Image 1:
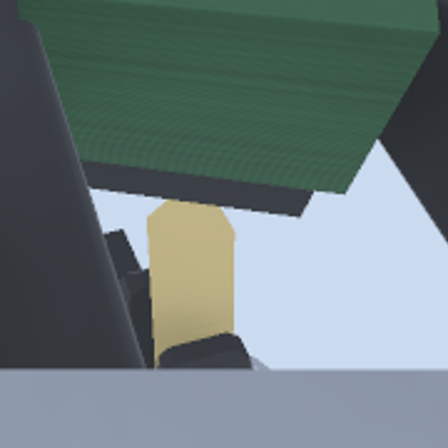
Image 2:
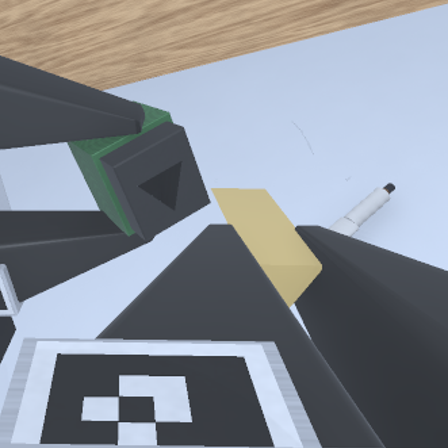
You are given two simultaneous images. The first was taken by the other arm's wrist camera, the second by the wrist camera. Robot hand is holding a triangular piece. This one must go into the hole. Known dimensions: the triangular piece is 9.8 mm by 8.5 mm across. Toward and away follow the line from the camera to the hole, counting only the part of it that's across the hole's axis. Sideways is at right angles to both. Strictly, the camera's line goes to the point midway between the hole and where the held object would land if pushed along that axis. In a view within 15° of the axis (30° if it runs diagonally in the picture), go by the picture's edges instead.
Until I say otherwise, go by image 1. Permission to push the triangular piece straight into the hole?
No. Swing the triangular piece's tail end 10° to the left and 19° further from the camera, pivoting on its tip. Twist it 25° anticlockwise, as seen from its tail end. Move the triangular piece 3.5 mm to the left and 2.8 mm nearer to the camera. Then slide it straight in.
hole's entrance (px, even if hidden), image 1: [179, 105]
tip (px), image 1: [193, 206]
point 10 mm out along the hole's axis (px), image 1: [171, 151]
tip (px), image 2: [236, 203]
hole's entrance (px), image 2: [164, 186]
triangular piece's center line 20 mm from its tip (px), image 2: [262, 248]
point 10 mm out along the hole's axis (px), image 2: [184, 198]
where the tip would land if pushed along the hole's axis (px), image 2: [167, 167]
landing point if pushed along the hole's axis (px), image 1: [224, 88]
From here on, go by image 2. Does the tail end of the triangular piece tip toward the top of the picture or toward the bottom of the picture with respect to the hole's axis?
down
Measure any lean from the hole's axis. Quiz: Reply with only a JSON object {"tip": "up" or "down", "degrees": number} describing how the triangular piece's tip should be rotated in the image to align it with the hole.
{"tip": "down", "degrees": 12}
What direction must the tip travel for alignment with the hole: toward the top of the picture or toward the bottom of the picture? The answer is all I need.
down
